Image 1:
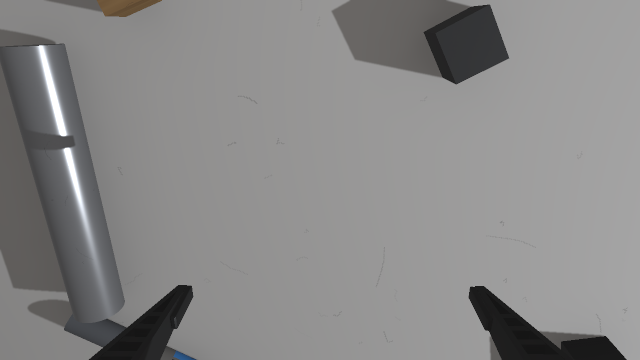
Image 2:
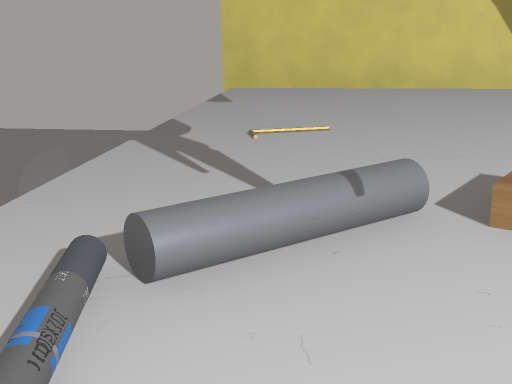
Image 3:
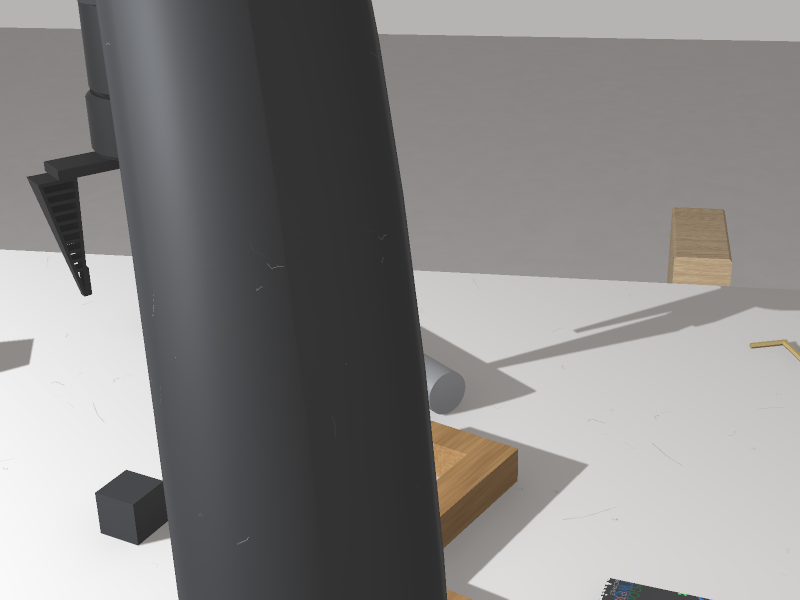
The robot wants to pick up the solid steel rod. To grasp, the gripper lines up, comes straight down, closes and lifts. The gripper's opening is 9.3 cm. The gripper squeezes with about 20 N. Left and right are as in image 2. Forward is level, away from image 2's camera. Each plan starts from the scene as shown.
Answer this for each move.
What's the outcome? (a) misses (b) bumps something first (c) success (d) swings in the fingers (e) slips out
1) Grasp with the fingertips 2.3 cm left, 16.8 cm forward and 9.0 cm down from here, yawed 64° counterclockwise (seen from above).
e
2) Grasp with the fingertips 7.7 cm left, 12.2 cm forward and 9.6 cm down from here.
c
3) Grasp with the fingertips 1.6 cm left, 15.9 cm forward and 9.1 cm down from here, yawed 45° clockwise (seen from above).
e
